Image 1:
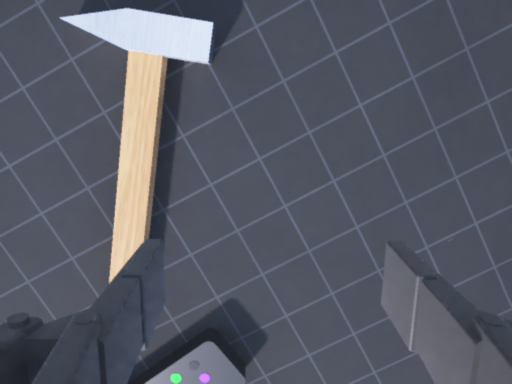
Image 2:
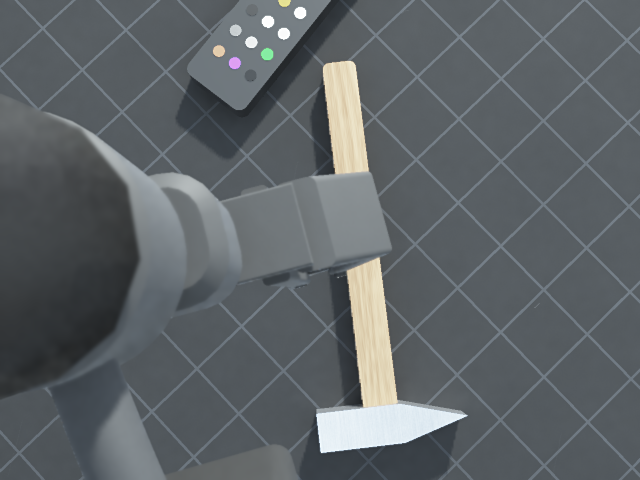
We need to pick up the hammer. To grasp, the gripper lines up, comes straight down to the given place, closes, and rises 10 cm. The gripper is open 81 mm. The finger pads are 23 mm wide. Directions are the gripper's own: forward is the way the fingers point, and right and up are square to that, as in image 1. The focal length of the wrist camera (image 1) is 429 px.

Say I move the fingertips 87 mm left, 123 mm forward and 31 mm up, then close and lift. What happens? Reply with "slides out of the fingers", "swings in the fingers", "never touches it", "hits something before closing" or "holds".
holds

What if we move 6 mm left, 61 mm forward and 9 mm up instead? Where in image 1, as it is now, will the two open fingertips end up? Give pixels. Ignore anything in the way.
[175, 204] and [336, 205]
